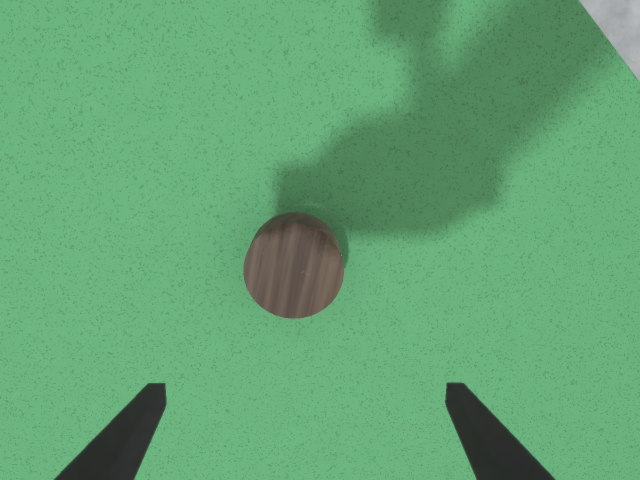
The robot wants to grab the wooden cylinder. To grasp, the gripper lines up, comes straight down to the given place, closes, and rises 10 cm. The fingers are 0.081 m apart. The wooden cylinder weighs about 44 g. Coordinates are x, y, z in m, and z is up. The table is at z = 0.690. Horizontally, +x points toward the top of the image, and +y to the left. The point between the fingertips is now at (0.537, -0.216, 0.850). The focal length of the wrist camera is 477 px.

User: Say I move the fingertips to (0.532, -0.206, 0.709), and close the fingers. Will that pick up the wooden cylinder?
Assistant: Yes

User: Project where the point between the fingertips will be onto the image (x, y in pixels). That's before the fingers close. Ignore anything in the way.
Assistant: (291, 261)

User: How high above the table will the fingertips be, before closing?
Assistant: 0.019 m
